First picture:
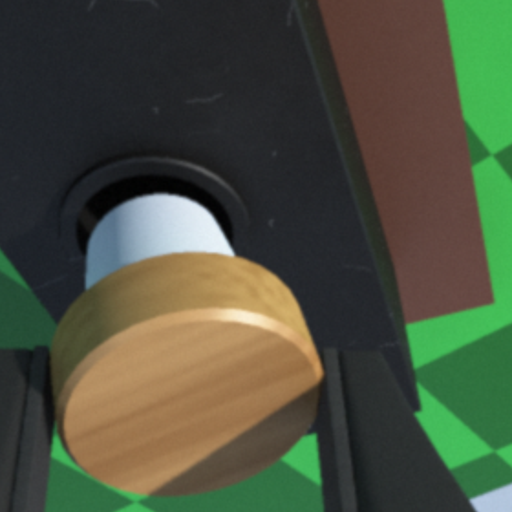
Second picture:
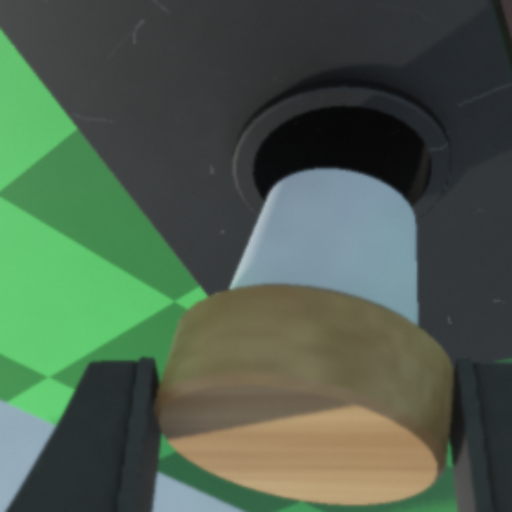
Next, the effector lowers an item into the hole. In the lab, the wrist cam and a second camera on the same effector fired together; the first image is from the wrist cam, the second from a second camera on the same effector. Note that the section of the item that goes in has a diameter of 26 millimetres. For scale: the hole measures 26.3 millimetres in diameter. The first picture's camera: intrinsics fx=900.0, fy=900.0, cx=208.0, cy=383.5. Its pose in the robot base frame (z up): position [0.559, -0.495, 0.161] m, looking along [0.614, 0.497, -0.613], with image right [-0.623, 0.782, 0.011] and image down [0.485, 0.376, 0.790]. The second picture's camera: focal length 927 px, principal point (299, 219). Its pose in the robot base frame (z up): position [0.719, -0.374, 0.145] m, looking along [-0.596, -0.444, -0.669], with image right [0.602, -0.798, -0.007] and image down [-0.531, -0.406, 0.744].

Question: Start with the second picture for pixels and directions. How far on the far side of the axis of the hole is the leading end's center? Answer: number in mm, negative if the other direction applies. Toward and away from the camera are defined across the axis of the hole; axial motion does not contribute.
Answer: +2.6
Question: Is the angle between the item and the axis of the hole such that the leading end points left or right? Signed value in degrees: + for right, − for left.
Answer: +10
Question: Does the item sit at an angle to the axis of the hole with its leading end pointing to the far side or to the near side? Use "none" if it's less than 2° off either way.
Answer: near side
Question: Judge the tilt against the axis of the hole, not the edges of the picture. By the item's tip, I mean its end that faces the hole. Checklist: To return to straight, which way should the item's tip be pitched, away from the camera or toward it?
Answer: The tip should be pitched 6° away from the camera.
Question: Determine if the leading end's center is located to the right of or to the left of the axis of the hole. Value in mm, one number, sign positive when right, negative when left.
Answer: -0.4
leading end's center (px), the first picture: (155, 252)
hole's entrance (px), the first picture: (154, 236)
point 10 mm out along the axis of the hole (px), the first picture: (153, 280)
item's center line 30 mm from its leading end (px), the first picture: (186, 385)
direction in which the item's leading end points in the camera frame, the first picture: [-0.18, -0.71, 0.68]
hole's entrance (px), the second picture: (342, 173)
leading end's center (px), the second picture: (340, 217)
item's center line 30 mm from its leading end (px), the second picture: (304, 407)
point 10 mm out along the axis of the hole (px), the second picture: (343, 224)
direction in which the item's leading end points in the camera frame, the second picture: [0.18, -0.80, 0.58]
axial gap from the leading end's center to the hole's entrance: 6.3 mm
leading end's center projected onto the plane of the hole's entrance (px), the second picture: (339, 185)
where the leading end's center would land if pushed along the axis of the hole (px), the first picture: (156, 225)
